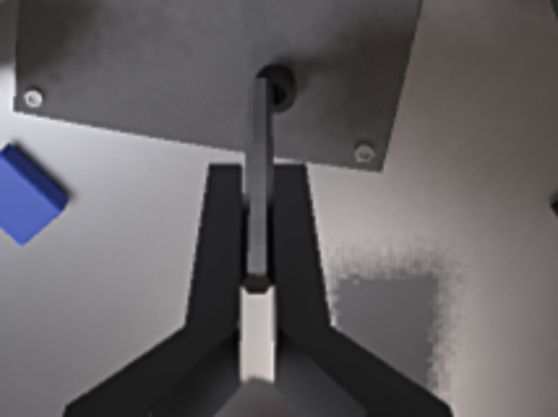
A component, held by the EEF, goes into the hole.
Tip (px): [260, 87]
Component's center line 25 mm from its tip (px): [259, 150]
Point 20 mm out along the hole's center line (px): [273, 136]
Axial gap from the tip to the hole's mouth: 1 mm
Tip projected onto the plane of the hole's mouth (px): [260, 84]
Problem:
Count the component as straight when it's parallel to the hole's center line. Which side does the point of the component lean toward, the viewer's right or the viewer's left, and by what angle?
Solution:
The viewer's left, 2°
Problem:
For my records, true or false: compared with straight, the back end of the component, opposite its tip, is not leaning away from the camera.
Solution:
False
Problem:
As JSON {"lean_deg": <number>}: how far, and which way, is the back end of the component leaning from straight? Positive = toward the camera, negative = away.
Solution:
{"lean_deg": -5}
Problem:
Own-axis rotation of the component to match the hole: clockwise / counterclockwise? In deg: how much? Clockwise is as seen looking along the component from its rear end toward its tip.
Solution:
Hard to tell from this view: somewhere between 15° clockwise and 14° counterclockwise. I'd look again from closer, or from another side.
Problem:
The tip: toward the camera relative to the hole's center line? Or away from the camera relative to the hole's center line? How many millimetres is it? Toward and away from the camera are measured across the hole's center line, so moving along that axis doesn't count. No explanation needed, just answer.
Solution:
2 mm toward
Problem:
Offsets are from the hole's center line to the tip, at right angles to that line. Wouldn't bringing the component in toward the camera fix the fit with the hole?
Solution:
No
